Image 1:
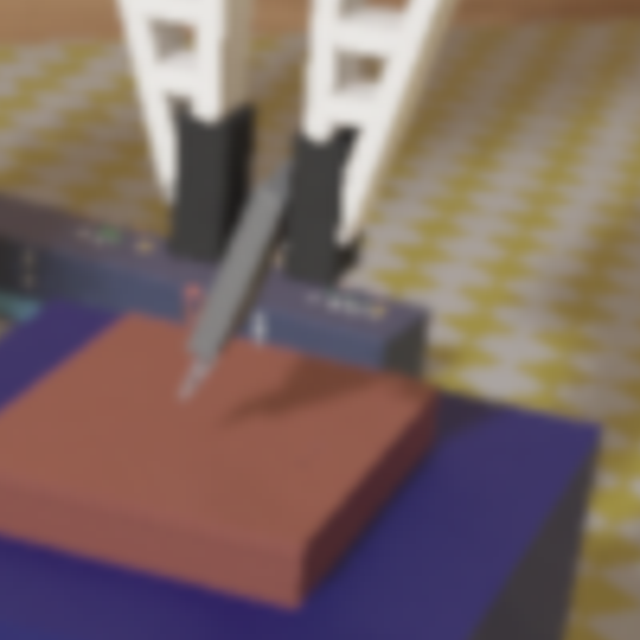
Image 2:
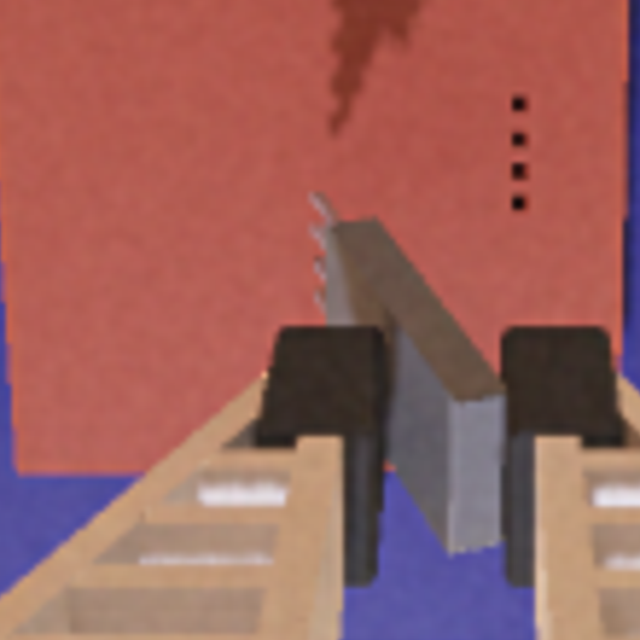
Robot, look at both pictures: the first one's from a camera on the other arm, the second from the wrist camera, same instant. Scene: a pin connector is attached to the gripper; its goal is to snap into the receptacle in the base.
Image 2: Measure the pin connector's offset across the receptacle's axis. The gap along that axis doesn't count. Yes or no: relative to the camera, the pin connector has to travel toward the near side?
Yes
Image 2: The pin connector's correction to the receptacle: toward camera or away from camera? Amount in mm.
Toward camera, 4.1 mm.
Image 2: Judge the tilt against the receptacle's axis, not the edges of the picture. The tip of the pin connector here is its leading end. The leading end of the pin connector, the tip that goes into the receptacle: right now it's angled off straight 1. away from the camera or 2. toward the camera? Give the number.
2
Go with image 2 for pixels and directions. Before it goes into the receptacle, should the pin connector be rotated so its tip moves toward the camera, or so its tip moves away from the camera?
It should be rotated so its tip moves away from the camera.
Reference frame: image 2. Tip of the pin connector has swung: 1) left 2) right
1
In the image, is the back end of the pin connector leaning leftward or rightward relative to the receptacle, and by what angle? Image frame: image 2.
Rightward, 20°
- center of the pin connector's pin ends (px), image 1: (196, 382)
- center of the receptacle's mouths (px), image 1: (310, 454)
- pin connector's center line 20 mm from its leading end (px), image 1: (252, 256)
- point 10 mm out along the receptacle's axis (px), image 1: (319, 380)
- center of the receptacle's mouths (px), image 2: (519, 154)
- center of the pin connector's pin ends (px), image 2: (317, 244)
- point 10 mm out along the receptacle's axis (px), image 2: (526, 196)
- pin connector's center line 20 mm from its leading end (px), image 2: (413, 381)
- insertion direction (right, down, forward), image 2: [-0.02, -0.33, 0.95]
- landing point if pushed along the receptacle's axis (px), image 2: (321, 210)
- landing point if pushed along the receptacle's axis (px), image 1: (191, 439)
